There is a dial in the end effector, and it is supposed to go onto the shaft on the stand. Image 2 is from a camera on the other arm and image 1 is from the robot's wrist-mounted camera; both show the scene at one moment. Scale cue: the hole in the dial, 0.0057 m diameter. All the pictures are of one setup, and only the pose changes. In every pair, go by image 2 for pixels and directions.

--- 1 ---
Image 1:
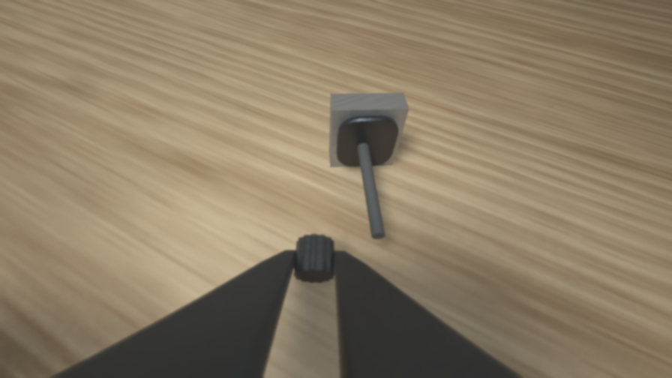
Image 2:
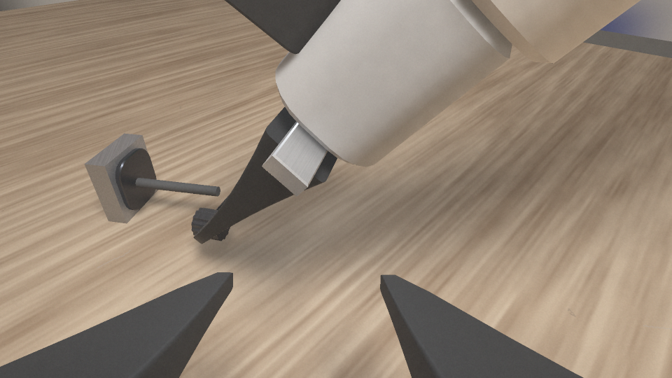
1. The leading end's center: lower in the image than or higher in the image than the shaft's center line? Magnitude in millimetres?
Lower, 16.5 mm
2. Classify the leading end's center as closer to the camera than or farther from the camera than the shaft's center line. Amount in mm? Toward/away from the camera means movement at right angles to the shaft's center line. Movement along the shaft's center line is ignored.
Closer, 17.5 mm
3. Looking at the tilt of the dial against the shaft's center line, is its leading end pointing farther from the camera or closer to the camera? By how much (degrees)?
Farther, 3°
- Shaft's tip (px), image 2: [218, 191]

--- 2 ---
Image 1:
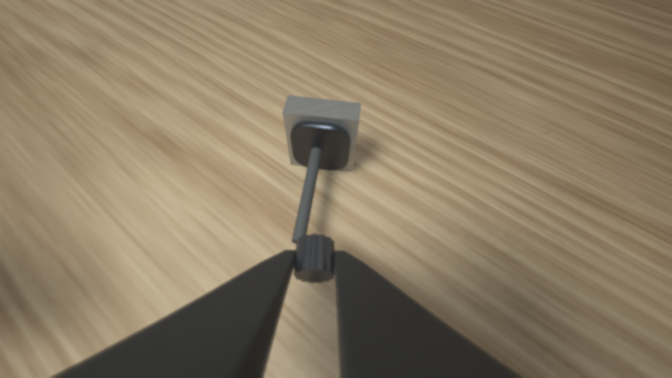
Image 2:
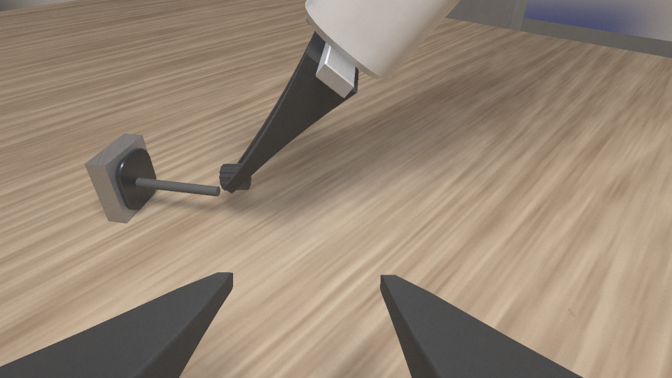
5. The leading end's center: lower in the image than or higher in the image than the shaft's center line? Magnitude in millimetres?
Higher, 8.2 mm
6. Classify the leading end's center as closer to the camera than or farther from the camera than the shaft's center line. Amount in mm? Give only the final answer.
Farther, 2.9 mm
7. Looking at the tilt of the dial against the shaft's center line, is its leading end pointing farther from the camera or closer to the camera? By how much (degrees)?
Closer, 3°
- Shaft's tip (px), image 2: [218, 191]
